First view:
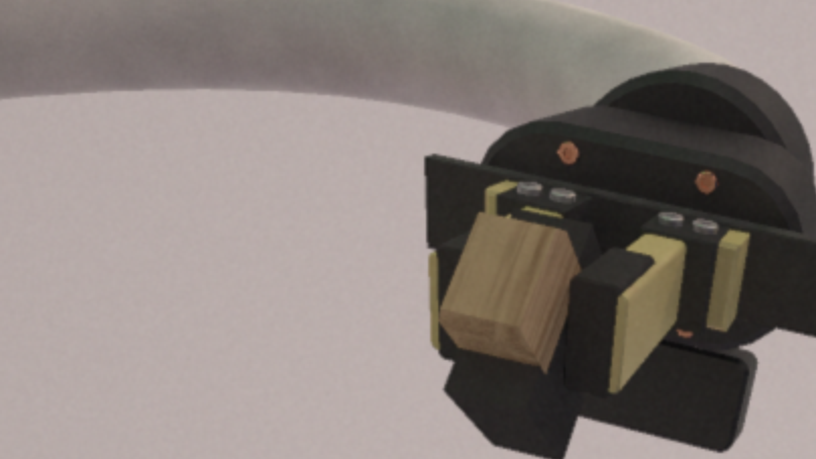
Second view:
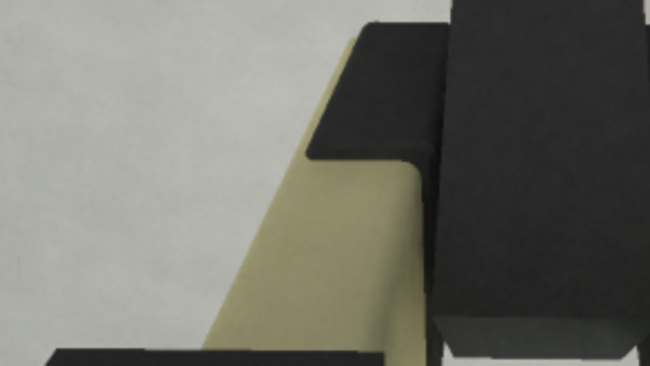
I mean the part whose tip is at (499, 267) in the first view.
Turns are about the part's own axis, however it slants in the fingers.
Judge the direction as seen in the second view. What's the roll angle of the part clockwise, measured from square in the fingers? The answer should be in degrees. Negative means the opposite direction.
0
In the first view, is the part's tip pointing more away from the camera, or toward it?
Toward
